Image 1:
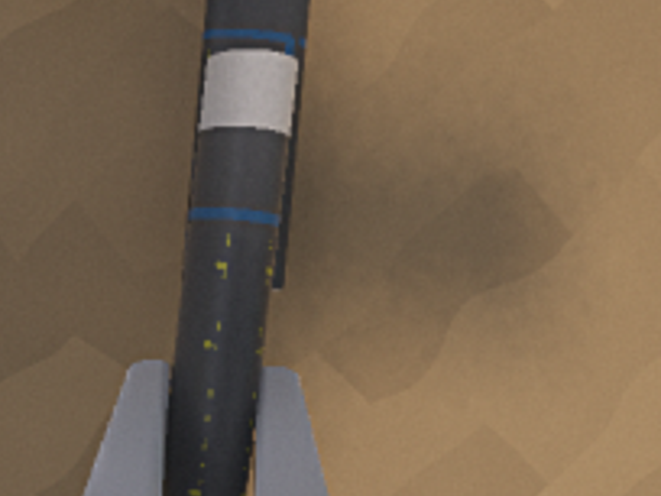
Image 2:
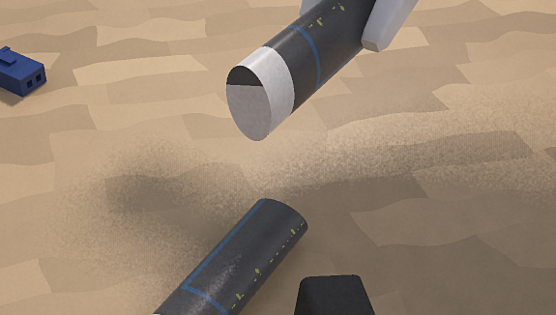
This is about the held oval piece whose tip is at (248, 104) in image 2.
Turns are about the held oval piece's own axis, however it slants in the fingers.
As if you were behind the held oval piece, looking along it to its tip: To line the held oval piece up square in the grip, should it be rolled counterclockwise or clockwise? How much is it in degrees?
18° counterclockwise

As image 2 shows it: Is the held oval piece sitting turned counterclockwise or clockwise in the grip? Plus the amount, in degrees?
18° counterclockwise

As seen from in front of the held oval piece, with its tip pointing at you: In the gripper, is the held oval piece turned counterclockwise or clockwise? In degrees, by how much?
18° counterclockwise

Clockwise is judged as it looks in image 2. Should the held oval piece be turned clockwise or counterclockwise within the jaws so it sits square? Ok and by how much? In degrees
18° clockwise
